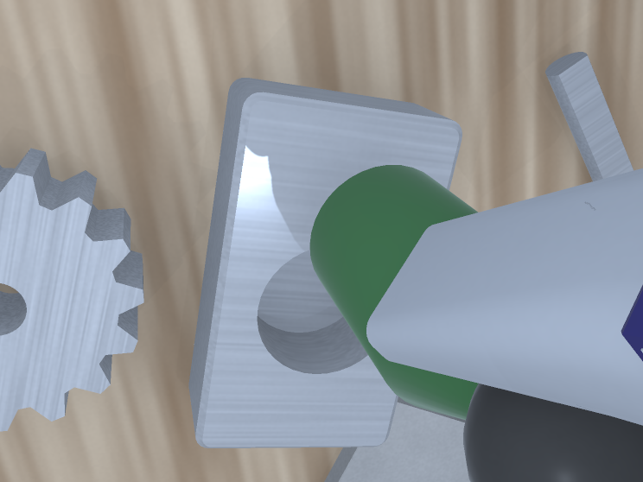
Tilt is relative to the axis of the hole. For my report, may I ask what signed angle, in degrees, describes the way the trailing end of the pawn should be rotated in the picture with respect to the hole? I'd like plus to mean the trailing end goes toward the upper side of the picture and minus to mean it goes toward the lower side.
+4°
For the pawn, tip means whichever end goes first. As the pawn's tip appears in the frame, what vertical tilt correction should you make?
Tip tilted down
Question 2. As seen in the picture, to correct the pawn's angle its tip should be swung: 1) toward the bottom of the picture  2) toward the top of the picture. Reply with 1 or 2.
1
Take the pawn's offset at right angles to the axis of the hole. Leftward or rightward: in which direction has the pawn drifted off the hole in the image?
Rightward
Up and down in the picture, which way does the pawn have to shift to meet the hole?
Down
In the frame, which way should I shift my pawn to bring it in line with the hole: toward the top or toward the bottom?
bottom
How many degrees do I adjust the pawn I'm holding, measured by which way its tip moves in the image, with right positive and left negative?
3°
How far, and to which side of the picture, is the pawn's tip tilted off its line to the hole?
3° to the left
